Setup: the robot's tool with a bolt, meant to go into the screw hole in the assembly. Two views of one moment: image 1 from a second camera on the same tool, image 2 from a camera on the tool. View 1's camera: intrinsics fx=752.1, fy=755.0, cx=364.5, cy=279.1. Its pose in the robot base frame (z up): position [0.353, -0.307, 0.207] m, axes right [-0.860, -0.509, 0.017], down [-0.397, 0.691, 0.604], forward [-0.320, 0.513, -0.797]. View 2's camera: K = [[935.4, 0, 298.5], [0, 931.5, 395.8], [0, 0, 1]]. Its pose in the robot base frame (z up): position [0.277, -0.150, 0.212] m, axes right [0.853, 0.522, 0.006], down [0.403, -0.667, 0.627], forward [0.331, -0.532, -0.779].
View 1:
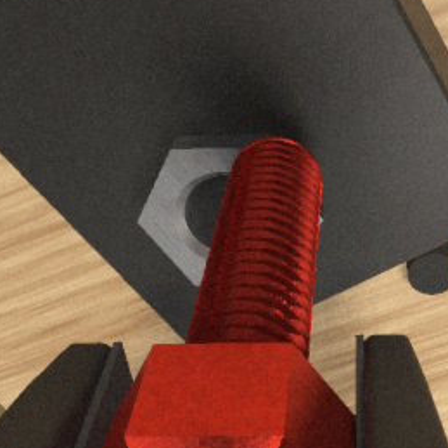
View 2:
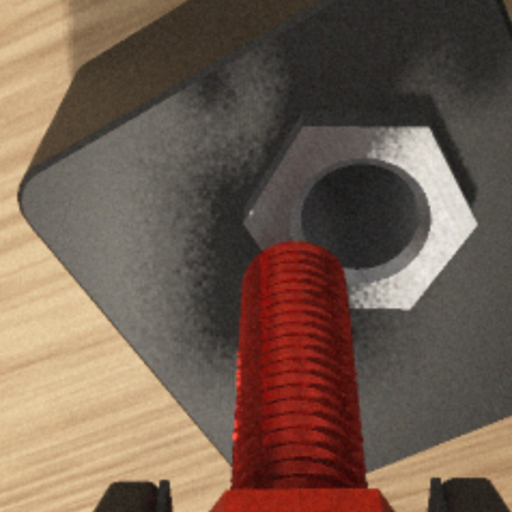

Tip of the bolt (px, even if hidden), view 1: (277, 175)
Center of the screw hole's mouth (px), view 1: (230, 221)
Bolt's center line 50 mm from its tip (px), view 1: (251, 328)
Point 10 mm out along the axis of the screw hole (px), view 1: (224, 246)
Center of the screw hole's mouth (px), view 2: (360, 224)
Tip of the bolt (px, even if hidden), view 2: (294, 284)
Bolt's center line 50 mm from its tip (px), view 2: (298, 465)
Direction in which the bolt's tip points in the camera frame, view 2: [-0.01, -0.62, 0.78]
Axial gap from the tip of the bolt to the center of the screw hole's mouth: 1.1 mm
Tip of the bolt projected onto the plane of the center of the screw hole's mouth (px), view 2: (294, 281)
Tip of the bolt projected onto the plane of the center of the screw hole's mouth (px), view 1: (277, 173)
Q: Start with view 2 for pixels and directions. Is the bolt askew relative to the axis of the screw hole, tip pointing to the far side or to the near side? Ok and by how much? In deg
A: 0°
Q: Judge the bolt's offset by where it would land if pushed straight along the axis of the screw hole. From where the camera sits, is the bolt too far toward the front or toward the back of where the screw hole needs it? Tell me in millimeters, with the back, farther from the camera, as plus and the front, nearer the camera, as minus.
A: +11.2 mm
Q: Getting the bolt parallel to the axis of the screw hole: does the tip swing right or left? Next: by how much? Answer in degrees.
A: 0°
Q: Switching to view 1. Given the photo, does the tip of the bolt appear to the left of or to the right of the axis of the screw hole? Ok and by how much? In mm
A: Right, 8.2 mm
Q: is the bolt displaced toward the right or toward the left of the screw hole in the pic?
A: toward the right
